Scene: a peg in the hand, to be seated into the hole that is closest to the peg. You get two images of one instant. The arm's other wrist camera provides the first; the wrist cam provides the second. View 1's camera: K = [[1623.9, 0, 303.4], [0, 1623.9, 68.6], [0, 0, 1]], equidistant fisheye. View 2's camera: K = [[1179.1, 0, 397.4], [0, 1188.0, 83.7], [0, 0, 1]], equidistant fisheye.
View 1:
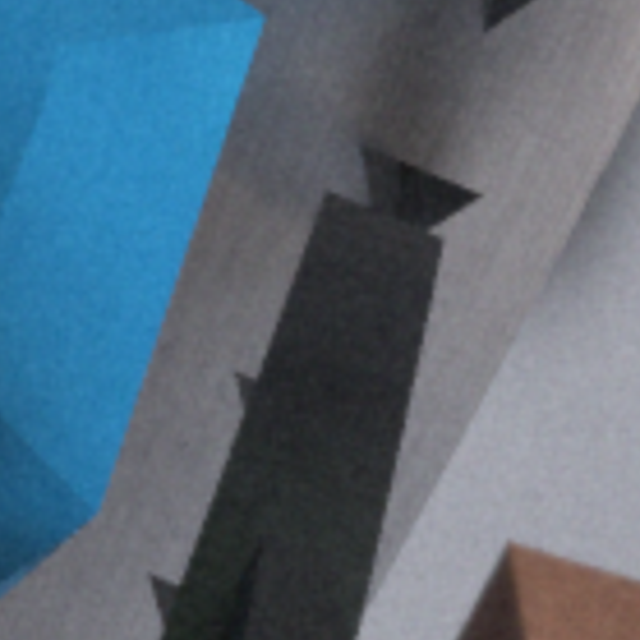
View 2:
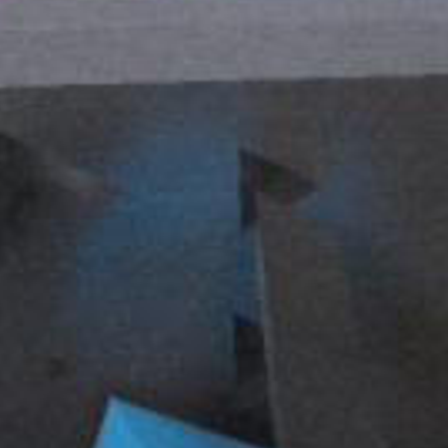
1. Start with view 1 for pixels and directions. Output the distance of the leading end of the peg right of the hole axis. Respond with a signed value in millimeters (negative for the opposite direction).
-3.1
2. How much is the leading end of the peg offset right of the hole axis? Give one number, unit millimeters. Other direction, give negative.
-3.1
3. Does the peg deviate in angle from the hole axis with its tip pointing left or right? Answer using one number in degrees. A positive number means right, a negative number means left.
0.0
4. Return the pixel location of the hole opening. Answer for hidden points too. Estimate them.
(408, 201)
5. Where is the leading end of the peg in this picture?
(373, 240)
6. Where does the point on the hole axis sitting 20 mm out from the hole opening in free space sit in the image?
(389, 273)
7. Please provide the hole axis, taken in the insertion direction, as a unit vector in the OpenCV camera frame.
[0.18, -0.38, 0.91]
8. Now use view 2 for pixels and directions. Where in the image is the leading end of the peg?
(281, 226)
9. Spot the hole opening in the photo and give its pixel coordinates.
(267, 188)
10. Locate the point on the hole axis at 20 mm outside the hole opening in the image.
(273, 240)
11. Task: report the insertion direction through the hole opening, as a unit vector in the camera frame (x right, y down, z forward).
[-0.16, -0.37, 0.92]
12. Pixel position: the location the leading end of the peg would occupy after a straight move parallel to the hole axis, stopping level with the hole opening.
(278, 201)
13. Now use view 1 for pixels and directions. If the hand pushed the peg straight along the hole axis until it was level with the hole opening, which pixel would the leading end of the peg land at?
(383, 205)
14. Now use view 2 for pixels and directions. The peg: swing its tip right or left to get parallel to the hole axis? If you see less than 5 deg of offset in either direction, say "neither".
neither
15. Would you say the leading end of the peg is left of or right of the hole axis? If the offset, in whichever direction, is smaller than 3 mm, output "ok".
ok
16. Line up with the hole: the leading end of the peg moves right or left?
left
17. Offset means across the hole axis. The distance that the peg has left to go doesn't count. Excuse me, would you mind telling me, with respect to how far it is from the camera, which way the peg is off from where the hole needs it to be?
Too far from the camera
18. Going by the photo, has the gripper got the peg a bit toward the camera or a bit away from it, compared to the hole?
A bit away from the camera, 3.1 mm.
